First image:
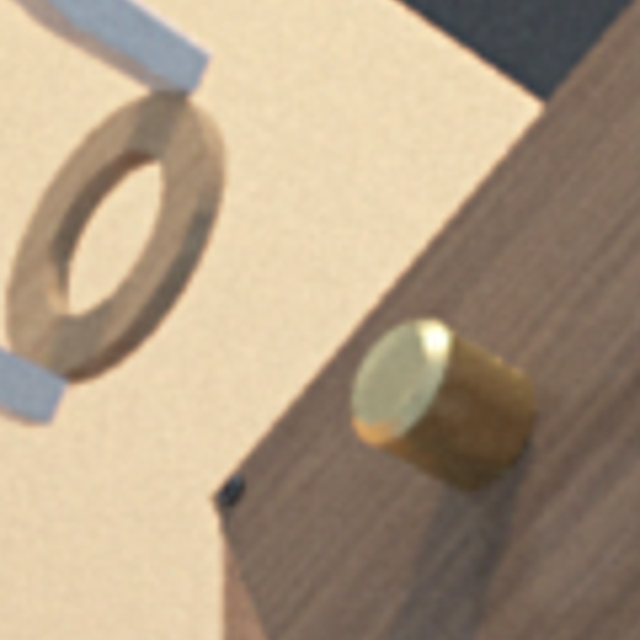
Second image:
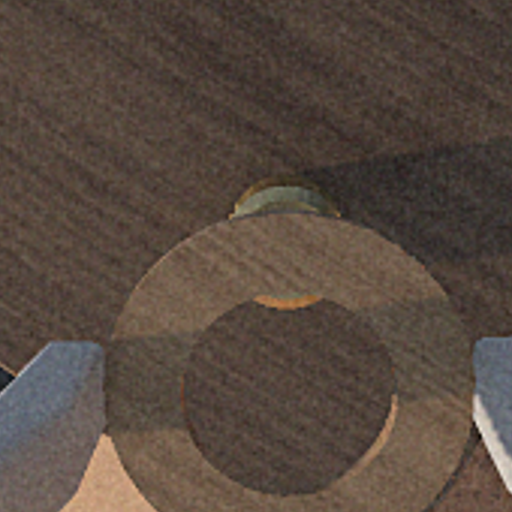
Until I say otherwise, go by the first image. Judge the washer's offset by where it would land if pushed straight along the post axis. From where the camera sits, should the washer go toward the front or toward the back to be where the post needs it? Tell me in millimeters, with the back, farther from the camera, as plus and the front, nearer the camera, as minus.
-10.0 mm
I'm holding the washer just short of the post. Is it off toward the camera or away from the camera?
It's off away from the camera.
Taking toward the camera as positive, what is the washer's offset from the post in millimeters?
-10.0 mm
